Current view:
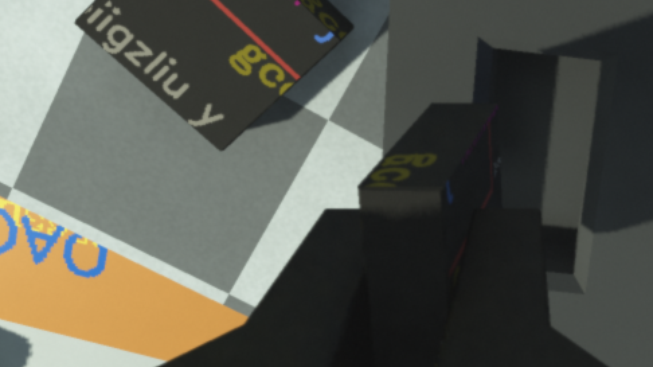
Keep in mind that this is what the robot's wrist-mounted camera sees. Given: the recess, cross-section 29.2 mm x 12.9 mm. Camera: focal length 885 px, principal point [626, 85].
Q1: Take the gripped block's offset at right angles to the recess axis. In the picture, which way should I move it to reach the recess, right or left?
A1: right
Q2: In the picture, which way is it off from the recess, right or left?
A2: left
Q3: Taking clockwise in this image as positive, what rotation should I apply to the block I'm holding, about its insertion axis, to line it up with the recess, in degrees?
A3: +7.8°
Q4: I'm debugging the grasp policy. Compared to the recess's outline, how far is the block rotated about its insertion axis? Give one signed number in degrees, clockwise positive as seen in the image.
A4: -7.8°
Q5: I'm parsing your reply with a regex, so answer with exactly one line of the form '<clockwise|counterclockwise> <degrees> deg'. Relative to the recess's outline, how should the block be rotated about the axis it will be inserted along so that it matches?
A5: clockwise 7.8 deg
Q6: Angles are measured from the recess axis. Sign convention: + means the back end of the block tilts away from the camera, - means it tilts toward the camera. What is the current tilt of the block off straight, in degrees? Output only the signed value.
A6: -2.9
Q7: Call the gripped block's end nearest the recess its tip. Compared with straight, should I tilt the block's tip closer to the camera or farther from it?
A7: Closer to the camera.
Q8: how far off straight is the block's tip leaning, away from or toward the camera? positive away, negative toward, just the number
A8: +2.9°
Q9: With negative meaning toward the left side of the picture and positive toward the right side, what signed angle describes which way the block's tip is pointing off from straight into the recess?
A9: +4.7°
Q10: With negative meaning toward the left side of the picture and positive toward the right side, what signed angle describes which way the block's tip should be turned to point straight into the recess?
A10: -4.7°
